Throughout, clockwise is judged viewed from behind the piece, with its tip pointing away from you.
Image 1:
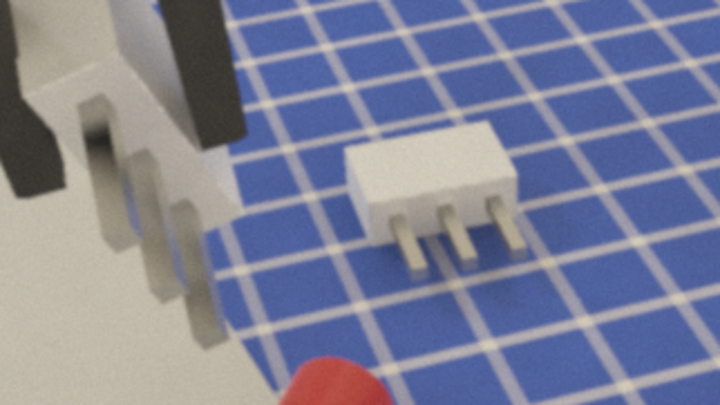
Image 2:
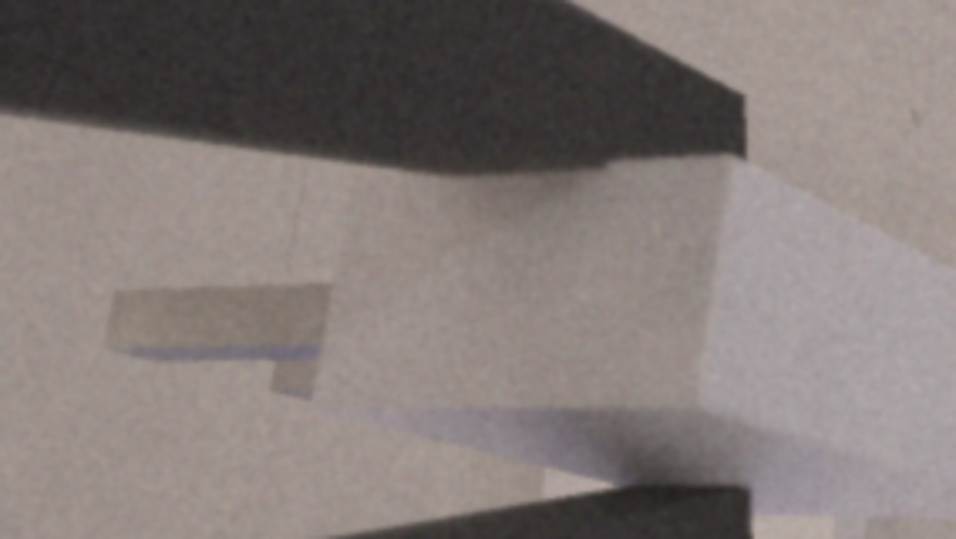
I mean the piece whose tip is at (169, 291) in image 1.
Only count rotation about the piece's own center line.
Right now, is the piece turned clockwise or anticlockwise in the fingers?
Clockwise
